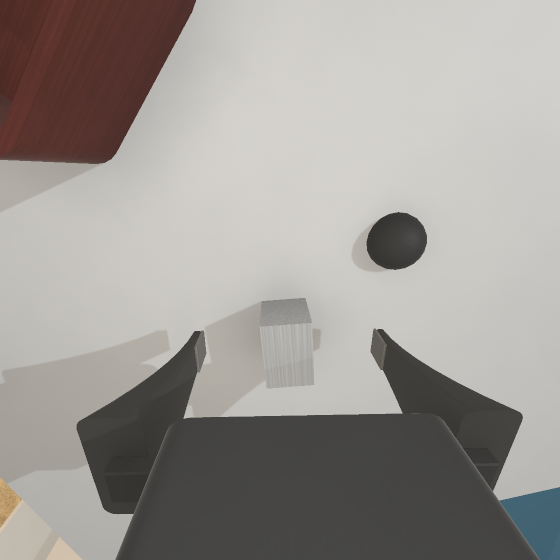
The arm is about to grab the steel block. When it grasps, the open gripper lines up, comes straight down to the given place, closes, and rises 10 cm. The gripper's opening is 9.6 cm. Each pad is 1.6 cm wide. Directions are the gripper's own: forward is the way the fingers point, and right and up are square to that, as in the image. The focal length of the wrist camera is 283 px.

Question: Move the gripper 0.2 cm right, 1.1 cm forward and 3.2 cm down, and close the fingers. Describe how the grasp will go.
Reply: It's held firmly, and lifts cleanly.

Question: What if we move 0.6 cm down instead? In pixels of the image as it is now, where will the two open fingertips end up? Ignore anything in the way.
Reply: [206, 350] and [370, 348]

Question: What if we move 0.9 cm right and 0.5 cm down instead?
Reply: [222, 349] and [386, 347]
